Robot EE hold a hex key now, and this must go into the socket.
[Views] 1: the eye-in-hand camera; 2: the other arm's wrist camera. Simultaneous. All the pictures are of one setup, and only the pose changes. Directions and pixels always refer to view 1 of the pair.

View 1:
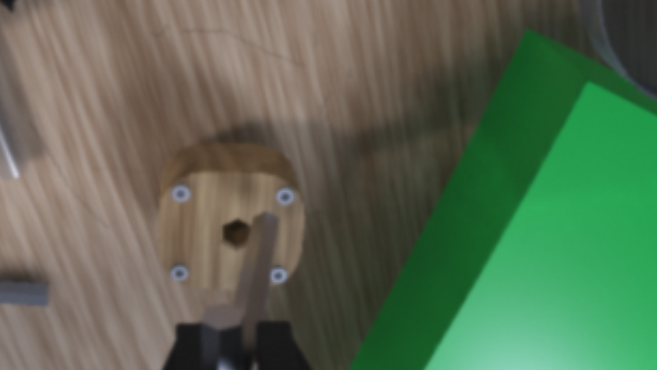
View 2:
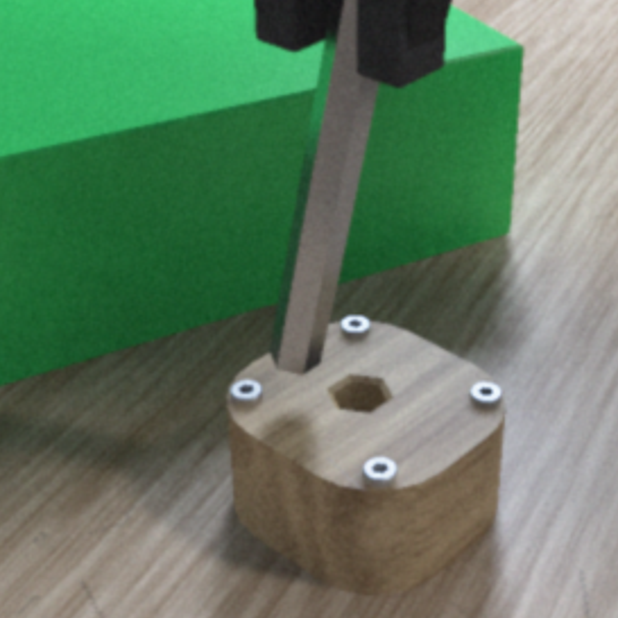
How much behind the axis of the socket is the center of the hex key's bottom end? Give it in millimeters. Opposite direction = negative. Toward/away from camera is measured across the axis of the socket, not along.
-5.2
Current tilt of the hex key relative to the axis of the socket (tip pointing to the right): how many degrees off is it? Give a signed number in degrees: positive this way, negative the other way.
10

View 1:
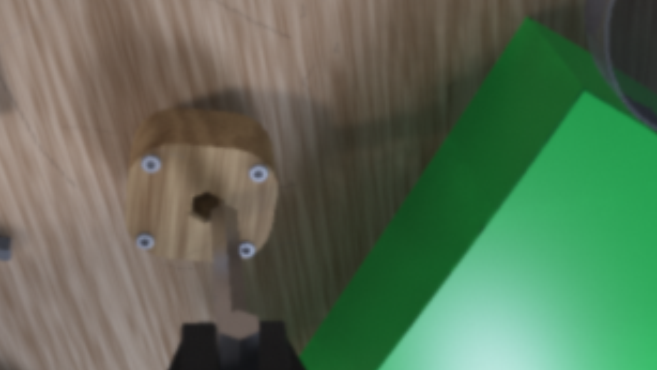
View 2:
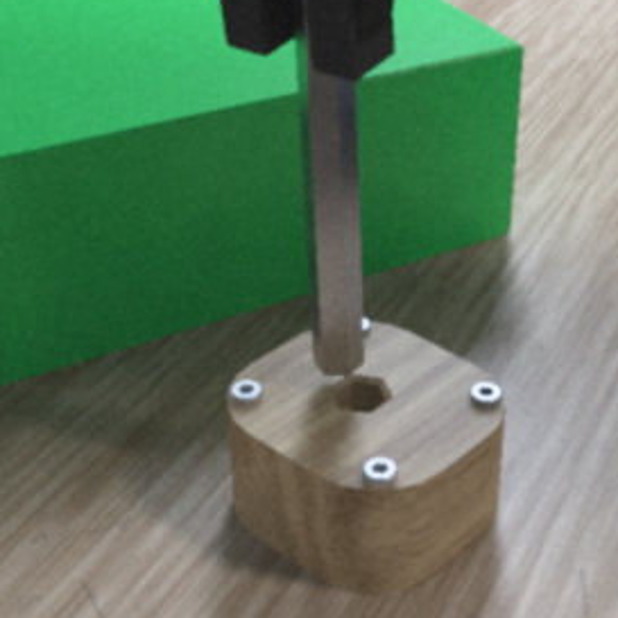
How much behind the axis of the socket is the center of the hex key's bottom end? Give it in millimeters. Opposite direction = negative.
0.7
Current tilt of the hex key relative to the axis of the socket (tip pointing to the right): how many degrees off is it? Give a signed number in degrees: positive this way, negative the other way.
-1

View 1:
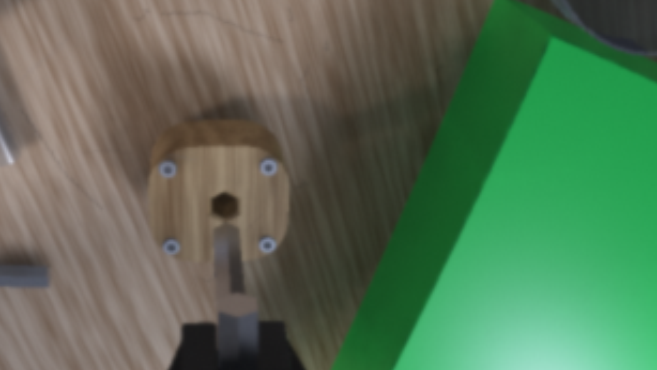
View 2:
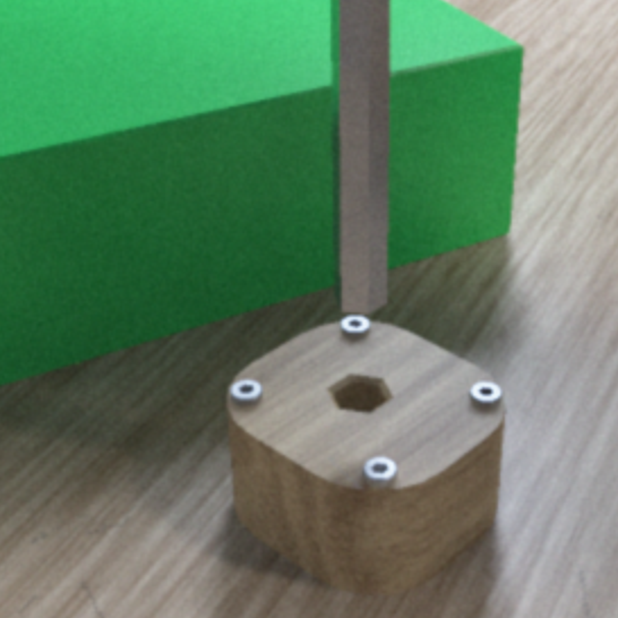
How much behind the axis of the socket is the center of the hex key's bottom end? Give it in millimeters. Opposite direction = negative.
0.0
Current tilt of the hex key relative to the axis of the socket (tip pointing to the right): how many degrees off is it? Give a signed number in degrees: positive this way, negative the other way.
0

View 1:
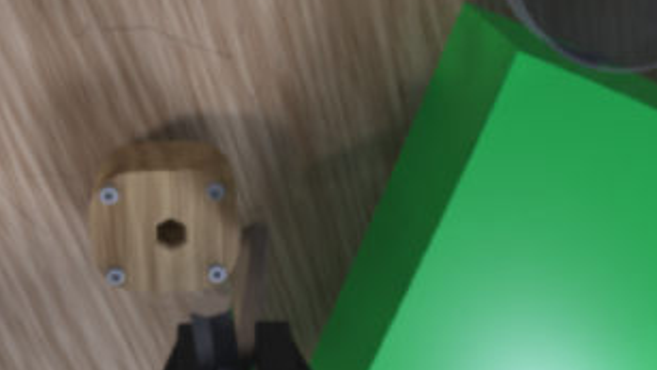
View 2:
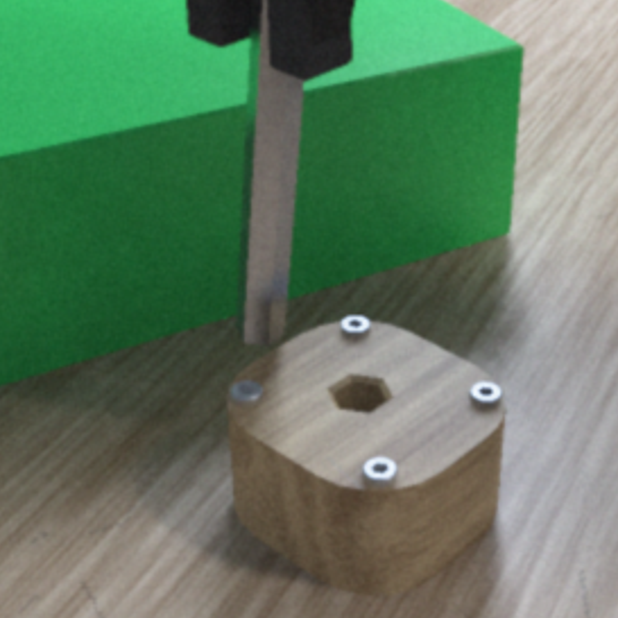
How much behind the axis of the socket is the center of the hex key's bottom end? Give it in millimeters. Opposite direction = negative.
0.7
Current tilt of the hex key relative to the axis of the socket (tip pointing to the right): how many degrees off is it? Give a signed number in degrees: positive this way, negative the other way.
7
